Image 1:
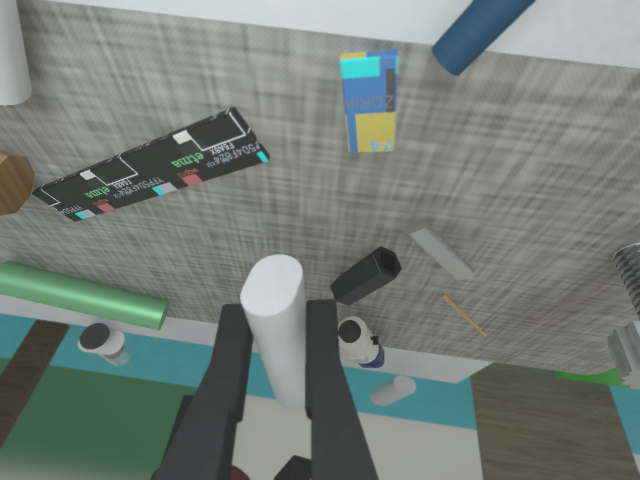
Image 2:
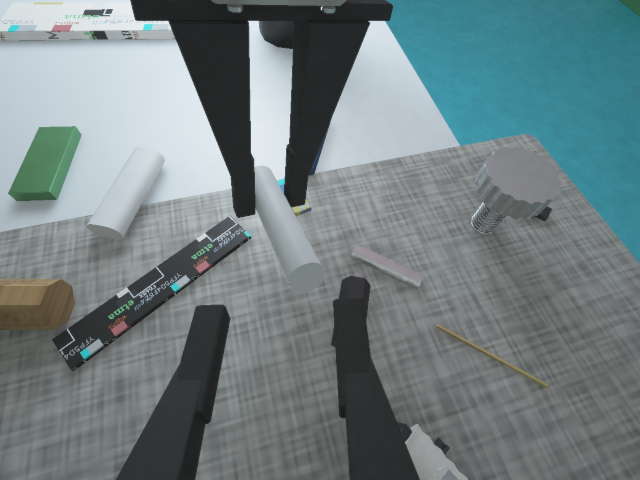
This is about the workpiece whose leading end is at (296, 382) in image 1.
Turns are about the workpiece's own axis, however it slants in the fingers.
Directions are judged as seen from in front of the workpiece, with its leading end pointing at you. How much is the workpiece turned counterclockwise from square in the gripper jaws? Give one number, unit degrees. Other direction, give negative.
15
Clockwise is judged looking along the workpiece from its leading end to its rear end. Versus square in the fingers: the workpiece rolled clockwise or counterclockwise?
counterclockwise
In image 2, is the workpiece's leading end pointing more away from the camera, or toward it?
toward
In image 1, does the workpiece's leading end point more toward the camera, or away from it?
away
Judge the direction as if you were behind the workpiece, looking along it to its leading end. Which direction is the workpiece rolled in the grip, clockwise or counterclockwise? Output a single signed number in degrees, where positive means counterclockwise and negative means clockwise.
-15
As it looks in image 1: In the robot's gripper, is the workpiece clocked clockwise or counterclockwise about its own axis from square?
clockwise
